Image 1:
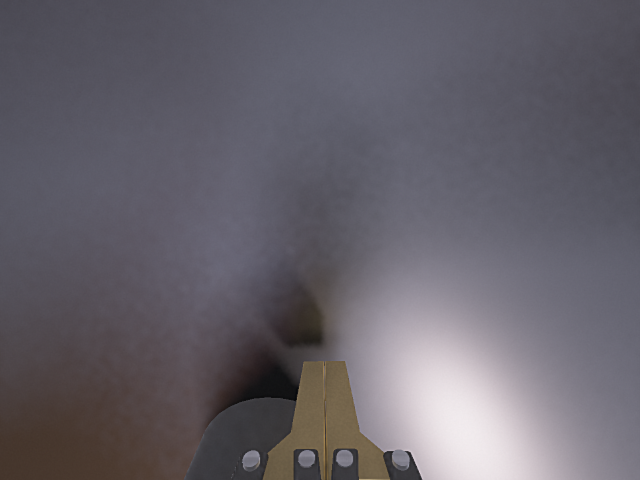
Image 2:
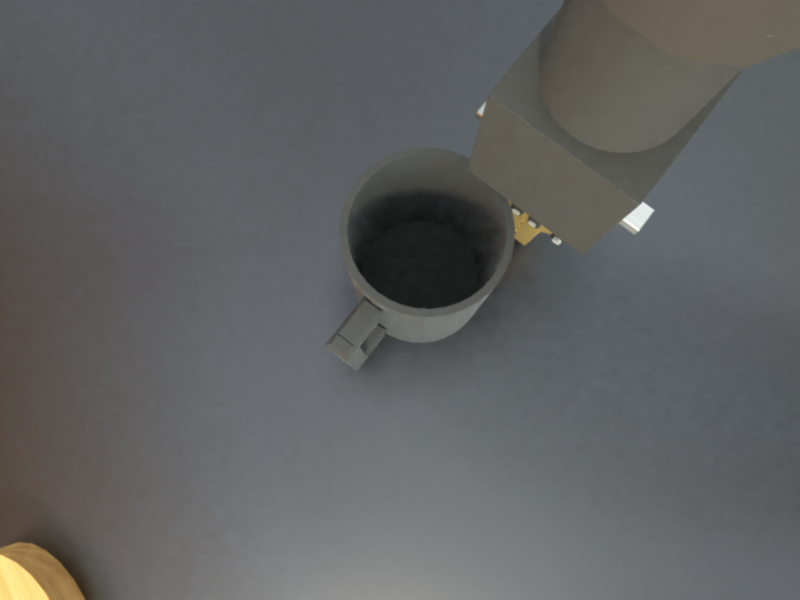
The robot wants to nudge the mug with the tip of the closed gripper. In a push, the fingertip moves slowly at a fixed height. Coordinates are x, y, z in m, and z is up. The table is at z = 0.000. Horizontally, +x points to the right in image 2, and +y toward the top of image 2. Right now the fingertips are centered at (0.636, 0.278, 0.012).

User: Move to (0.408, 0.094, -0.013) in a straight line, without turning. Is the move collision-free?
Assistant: No.
